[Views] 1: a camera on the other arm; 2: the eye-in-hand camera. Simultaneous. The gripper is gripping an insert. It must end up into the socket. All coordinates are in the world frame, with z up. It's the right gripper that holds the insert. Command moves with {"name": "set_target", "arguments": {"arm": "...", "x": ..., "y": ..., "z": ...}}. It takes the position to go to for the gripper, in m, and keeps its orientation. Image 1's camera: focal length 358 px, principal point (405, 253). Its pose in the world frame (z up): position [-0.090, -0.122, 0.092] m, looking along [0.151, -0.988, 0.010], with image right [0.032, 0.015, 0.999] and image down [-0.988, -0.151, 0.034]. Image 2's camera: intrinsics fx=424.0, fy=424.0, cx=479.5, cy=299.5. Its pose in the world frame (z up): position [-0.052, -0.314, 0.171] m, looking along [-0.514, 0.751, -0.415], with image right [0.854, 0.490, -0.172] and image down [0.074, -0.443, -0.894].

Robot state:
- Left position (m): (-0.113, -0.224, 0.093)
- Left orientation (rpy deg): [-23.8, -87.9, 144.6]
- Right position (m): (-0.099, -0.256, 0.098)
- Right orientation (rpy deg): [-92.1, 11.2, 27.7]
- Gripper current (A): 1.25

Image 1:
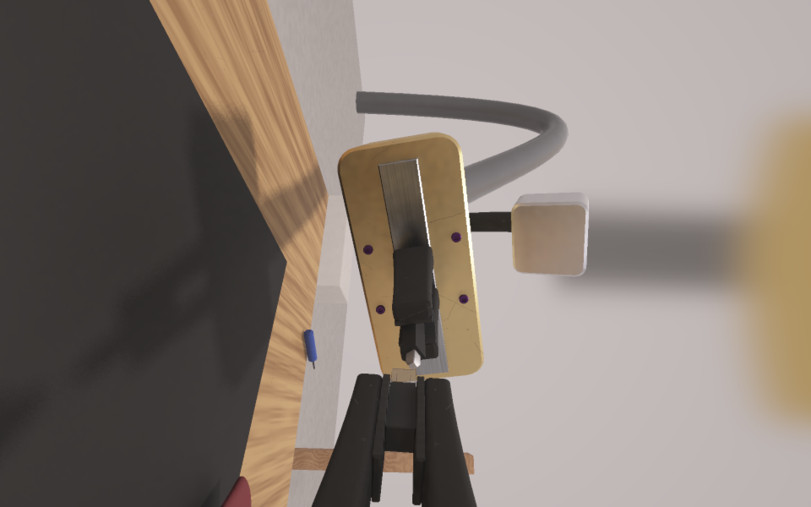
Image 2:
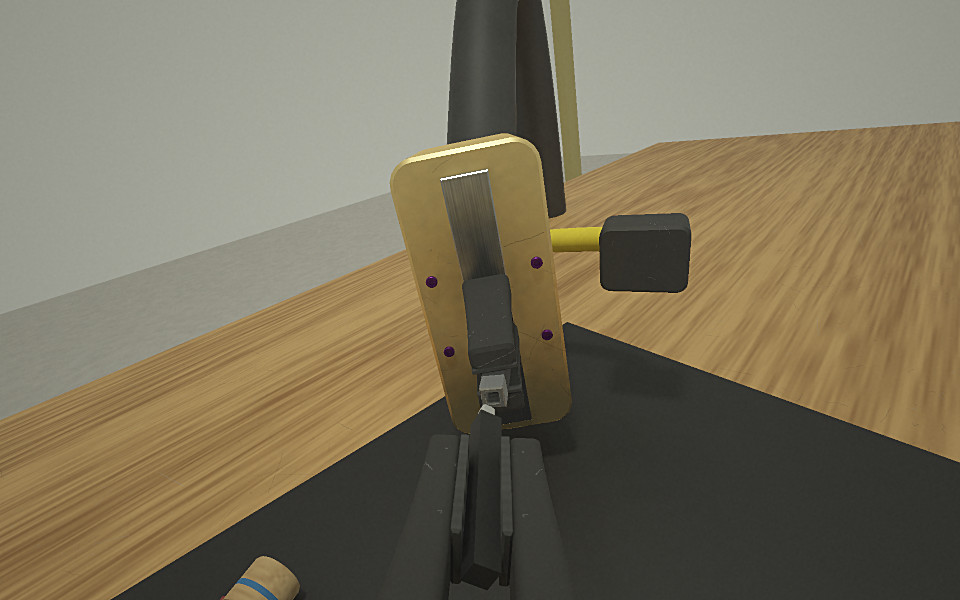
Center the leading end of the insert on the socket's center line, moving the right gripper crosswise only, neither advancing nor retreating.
{"name": "set_target", "arguments": {"arm": "right", "x": -0.099, "y": -0.256, "z": 0.095}}

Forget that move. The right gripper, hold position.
{"name": "set_target", "arguments": {"arm": "right", "x": -0.099, "y": -0.256, "z": 0.098}}
